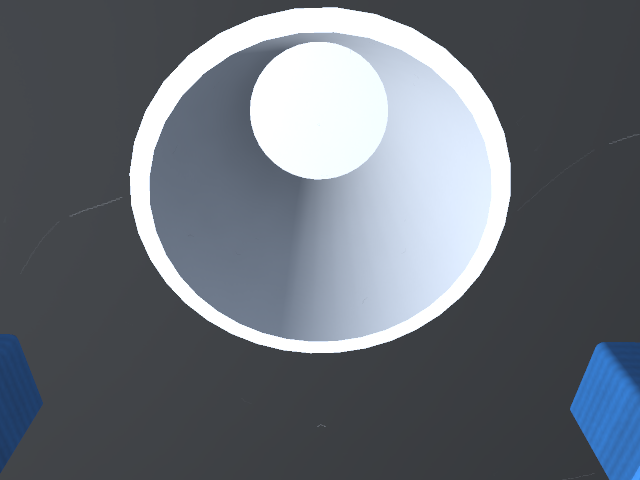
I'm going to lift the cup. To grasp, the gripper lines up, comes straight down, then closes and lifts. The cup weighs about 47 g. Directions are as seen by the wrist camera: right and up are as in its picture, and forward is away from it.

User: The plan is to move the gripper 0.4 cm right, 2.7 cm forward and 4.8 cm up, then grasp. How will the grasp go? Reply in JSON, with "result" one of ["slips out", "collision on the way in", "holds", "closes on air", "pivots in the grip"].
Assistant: {"result": "holds"}

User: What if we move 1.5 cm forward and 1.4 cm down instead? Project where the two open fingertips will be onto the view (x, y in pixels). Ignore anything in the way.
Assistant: (75, 416) and (543, 421)

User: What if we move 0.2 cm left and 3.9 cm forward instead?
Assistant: (112, 330) and (493, 335)
